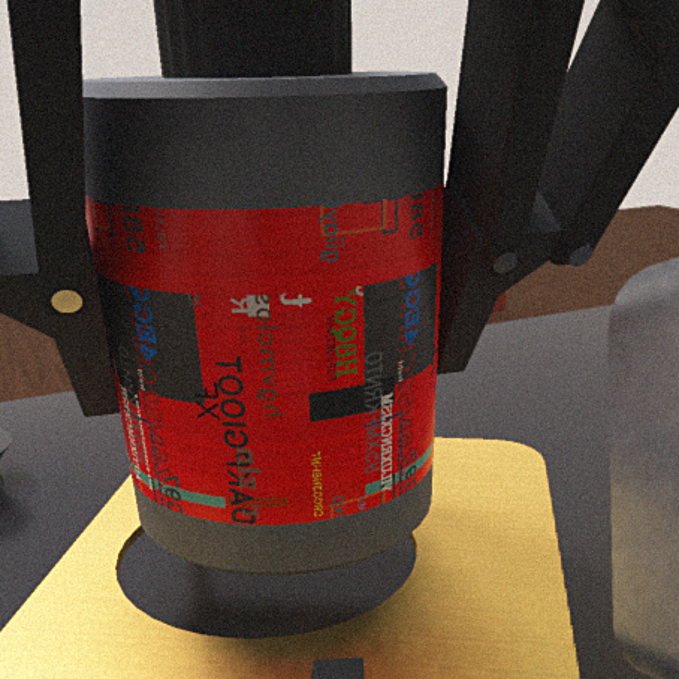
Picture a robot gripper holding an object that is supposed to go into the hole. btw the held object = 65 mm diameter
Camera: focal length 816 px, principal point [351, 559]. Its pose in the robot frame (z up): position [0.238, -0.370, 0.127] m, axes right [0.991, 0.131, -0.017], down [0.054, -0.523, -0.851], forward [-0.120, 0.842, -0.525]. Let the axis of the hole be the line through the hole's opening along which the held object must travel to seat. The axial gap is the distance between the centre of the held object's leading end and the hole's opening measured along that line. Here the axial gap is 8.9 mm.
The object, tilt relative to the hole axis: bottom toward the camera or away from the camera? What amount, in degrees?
0°

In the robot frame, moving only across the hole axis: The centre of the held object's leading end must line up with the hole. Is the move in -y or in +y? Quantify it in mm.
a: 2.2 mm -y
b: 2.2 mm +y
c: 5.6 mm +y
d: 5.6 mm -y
d

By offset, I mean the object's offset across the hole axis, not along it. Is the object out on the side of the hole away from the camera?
Yes

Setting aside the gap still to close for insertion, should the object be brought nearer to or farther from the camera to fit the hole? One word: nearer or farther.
nearer

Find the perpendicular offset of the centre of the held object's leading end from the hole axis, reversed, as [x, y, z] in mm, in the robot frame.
[-3.7, -5.6, 0.0]

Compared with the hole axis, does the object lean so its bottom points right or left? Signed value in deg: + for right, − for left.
0

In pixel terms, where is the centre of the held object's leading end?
[286, 502]

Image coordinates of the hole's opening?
[268, 548]

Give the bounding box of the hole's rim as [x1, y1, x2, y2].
[115, 482, 416, 638]

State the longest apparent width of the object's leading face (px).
273 px

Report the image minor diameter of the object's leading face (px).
127 px

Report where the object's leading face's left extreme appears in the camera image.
[149, 511]

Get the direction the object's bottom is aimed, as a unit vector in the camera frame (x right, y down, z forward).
[0.02, 0.85, 0.53]

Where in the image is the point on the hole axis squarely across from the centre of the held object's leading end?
[265, 513]

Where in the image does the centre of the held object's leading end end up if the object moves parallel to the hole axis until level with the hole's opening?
[288, 536]

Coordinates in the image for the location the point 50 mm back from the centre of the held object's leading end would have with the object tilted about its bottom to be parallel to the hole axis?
[271, 272]
